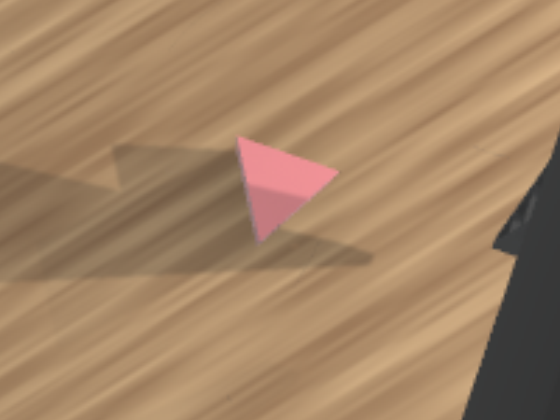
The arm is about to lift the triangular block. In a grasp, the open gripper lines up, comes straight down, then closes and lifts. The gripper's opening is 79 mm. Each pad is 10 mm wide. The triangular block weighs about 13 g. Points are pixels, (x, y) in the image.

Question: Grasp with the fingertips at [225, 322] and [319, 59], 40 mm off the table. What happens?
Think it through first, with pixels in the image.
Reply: Way in: clear.
Between the pads: nothing. They close 6 mm short of it.
Answer: The fingers miss it, and close on air.
